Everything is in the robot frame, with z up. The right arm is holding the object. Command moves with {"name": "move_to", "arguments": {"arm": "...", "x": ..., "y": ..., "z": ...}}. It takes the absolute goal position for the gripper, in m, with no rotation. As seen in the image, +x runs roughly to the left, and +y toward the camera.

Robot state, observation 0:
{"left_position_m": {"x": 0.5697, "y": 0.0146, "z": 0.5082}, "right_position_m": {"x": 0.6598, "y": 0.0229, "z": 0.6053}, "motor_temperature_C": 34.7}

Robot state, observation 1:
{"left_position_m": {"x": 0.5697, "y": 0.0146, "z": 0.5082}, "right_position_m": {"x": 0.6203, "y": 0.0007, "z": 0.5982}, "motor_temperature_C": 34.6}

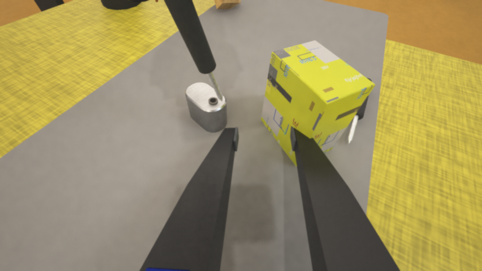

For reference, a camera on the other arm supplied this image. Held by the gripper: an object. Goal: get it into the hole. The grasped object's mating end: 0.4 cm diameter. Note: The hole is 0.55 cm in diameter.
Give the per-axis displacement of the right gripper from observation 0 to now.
{"x": -0.0395, "y": -0.0222, "z": -0.0071}

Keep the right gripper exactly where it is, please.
{"name": "move_to", "arguments": {"arm": "right", "x": 0.6203, "y": 0.0007, "z": 0.5982}}
